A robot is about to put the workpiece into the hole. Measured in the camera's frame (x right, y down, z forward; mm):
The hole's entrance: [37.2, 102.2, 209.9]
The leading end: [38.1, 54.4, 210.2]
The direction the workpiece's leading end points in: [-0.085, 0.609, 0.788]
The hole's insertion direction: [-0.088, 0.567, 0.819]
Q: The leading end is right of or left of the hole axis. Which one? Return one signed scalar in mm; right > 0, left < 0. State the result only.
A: -1.5
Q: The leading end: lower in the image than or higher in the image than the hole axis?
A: higher
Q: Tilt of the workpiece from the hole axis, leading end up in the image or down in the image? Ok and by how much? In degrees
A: down, 3°
